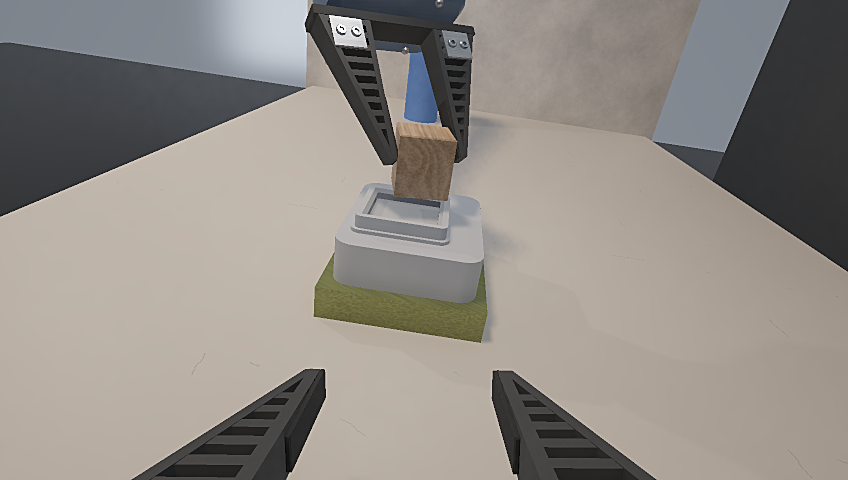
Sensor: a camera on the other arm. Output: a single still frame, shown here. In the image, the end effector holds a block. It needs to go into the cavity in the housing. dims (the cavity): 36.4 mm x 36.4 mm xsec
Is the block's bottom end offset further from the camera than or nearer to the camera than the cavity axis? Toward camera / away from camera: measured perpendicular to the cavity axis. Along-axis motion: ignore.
further
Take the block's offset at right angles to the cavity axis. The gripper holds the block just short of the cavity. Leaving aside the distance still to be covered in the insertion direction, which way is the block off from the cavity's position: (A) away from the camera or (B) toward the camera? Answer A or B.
A
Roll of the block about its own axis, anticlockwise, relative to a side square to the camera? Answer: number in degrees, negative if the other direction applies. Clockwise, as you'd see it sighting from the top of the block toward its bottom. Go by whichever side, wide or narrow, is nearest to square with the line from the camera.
8
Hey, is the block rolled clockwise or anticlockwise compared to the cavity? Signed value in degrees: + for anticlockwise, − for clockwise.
11
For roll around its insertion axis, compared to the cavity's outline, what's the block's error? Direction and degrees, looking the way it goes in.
Counterclockwise 11°
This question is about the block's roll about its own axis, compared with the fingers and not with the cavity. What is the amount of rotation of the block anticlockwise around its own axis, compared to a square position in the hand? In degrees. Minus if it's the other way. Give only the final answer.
-24
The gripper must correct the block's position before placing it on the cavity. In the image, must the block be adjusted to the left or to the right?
To the left
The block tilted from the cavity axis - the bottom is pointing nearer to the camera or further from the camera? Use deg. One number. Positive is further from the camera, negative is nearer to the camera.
0
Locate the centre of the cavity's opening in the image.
(406, 205)
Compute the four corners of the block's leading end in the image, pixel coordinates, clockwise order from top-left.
(392, 179), (439, 183), (446, 200), (394, 196)
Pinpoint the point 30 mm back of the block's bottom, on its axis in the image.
(425, 135)
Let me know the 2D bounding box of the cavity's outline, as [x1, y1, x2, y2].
[366, 189, 441, 223]
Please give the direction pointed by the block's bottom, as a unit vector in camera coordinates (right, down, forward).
[-0.13, 0.89, 0.44]
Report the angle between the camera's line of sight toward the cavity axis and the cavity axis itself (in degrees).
68°
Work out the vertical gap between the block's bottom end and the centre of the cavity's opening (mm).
6 mm
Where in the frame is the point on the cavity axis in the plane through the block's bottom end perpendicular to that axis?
(407, 194)
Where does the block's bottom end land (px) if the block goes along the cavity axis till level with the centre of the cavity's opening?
(416, 200)
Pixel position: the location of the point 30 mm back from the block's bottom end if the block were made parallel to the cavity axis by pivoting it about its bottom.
(425, 135)
